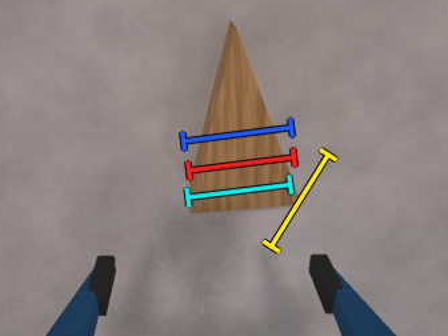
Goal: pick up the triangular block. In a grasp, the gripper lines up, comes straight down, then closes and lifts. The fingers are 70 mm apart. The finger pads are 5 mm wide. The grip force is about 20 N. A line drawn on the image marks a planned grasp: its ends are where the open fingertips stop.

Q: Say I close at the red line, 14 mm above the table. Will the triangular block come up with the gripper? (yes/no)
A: yes
